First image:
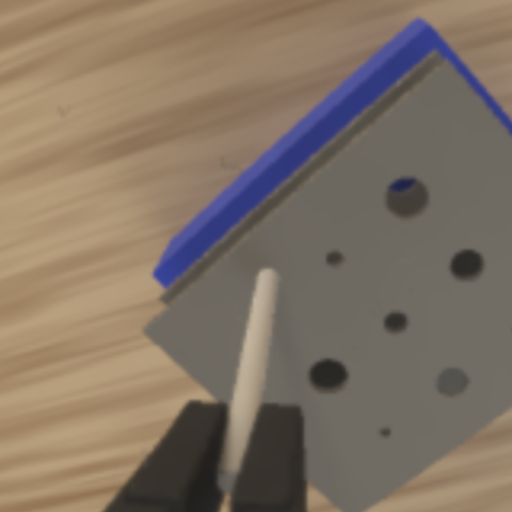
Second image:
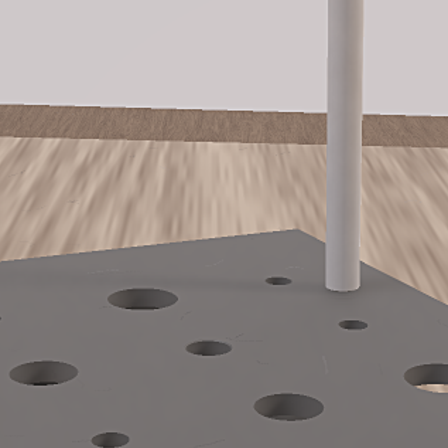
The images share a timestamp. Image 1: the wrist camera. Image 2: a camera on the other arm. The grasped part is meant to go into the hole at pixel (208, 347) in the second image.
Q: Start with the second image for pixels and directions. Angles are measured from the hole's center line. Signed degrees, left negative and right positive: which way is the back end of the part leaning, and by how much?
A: -2°

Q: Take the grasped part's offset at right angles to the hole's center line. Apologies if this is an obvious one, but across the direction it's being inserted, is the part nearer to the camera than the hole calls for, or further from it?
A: further

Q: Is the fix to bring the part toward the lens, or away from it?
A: Toward the lens, 24.8 mm.

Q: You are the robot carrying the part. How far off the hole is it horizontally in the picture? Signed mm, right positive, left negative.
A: +17.1 mm

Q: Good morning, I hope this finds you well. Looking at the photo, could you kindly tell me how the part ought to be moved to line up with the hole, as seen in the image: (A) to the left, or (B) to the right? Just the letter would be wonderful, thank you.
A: A
